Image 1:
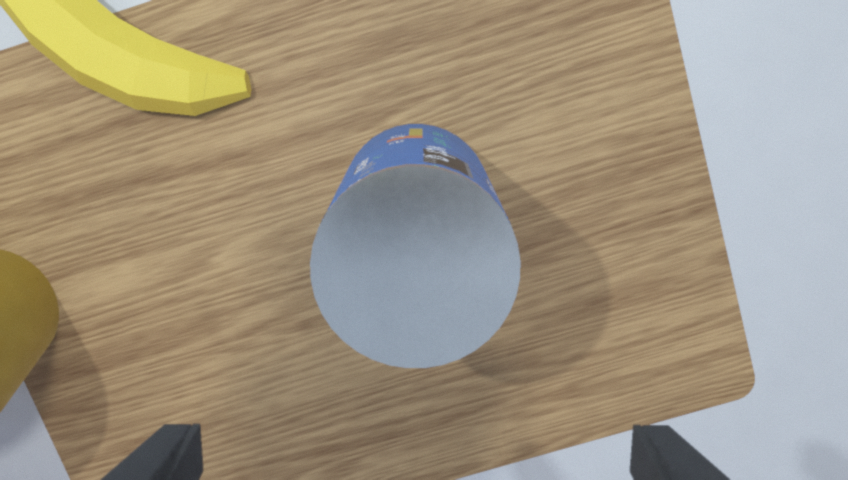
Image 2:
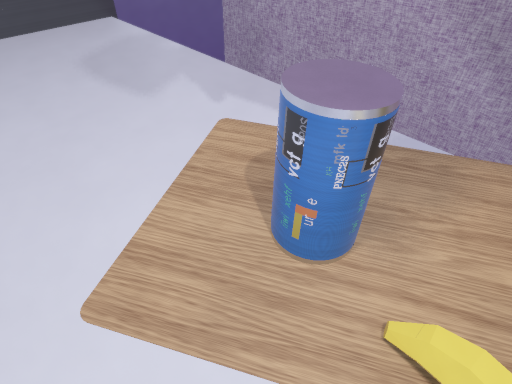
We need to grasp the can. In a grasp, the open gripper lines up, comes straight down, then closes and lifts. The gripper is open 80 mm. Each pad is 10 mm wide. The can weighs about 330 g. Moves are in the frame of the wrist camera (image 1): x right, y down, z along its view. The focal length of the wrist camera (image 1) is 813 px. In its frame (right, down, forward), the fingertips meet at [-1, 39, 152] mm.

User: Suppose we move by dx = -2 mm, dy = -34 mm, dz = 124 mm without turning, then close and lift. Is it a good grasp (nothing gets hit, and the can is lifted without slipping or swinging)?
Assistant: Yes

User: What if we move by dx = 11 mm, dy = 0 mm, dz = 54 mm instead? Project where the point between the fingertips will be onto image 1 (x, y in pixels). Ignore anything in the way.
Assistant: [462, 393]

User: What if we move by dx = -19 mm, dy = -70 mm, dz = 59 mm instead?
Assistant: [346, 119]

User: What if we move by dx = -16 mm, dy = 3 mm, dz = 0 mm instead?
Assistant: [329, 464]
